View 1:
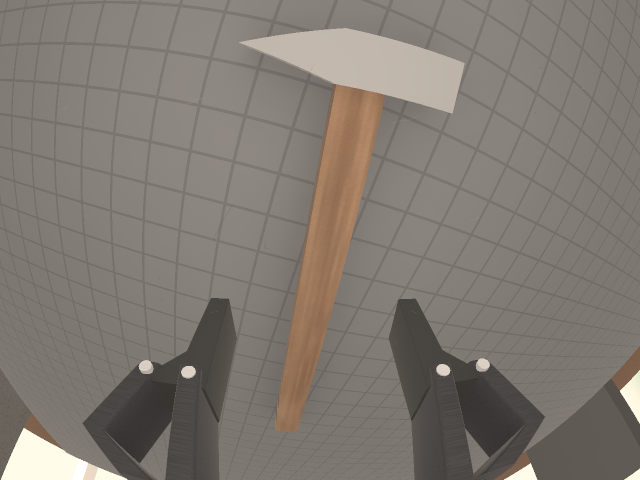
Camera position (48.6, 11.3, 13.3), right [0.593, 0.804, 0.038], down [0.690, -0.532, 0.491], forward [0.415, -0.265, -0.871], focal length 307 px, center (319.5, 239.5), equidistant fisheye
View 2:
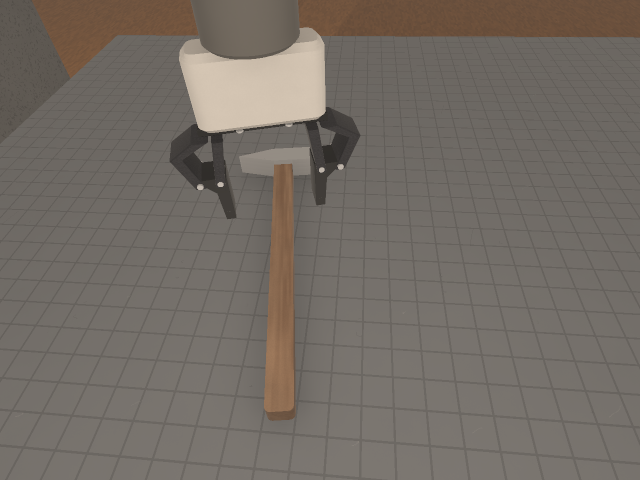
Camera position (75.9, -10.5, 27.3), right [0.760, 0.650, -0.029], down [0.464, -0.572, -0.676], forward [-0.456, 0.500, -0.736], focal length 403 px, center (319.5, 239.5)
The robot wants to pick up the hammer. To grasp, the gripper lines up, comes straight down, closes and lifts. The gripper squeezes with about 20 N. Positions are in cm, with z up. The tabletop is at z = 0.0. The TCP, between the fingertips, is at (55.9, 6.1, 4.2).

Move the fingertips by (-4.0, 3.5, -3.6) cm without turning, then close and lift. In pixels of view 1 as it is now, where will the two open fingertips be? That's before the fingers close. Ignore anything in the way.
(242, 169) and (397, 172)

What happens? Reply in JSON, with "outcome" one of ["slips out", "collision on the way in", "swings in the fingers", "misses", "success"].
{"outcome": "success"}

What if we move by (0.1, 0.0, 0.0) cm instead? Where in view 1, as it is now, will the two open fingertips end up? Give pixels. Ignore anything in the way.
(234, 320) and (393, 321)

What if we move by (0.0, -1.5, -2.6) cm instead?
(222, 296) and (356, 298)
